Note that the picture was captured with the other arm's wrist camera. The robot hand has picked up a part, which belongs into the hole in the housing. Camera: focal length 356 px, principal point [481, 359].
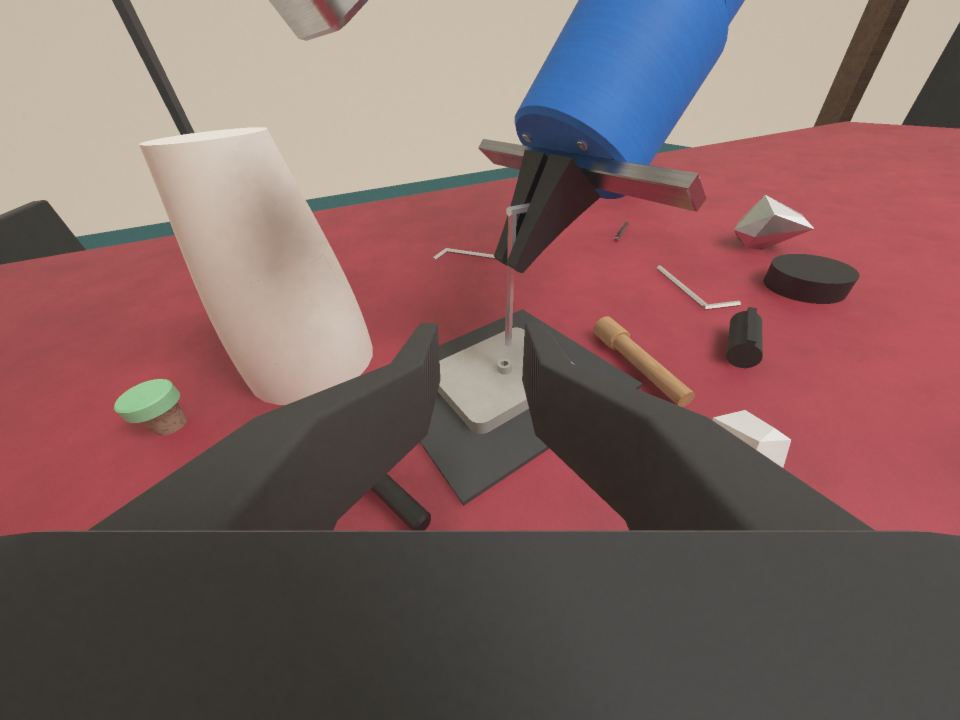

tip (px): [508, 344]
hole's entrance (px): [504, 363]
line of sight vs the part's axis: 57°
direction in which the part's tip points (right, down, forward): [0.02, 0.81, 0.58]
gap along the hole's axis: 12.6 mm
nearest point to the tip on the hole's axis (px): [503, 346]
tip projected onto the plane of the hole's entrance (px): [508, 361]
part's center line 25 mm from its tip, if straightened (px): [507, 305]

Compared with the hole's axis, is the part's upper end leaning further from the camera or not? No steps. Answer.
yes

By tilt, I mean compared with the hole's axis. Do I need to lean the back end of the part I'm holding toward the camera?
Yes.

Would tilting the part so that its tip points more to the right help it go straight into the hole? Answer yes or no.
yes

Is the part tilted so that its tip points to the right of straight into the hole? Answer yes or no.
no

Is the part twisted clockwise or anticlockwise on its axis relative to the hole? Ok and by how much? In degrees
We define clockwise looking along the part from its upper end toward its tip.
Can't tell exactly from this view: probably between 39° clockwise and 13° anticlockwise. I'd look again from closer, or from another side.
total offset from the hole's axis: 2.7 mm
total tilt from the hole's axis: 5°
